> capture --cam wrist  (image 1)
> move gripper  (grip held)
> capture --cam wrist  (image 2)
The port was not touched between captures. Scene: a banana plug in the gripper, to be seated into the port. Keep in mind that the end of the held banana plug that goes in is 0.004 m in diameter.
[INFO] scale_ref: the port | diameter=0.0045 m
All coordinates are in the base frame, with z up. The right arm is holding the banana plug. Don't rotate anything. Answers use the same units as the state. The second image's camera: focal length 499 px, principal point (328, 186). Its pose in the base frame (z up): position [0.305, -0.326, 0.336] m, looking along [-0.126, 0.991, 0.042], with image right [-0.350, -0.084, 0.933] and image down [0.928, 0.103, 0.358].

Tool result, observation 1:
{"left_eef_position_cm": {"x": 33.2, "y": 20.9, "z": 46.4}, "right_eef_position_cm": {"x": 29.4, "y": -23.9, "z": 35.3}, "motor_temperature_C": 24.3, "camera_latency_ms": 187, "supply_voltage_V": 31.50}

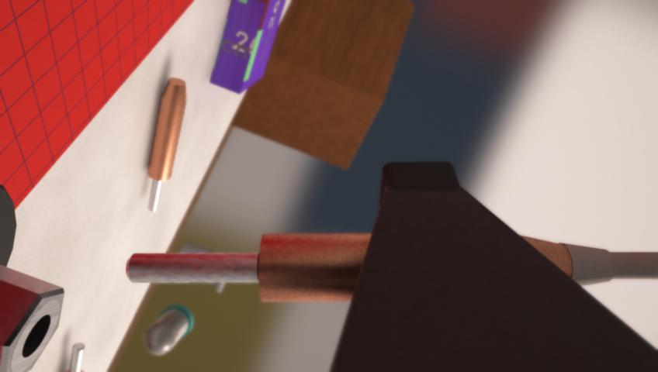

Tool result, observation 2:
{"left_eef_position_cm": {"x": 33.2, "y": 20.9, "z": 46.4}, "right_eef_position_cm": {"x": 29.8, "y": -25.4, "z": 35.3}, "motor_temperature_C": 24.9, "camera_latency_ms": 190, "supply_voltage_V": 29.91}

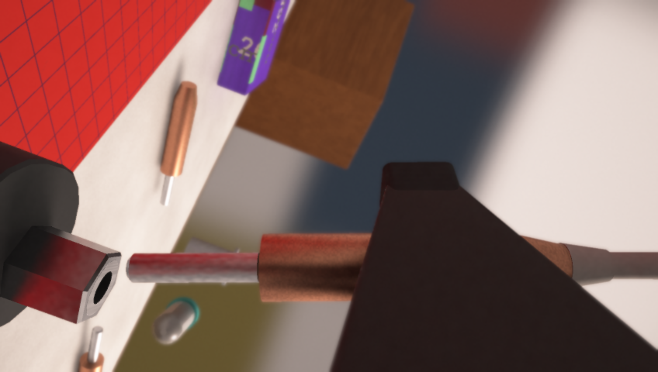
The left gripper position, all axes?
{"x": 33.2, "y": 20.9, "z": 46.4}

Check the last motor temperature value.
24.9 C
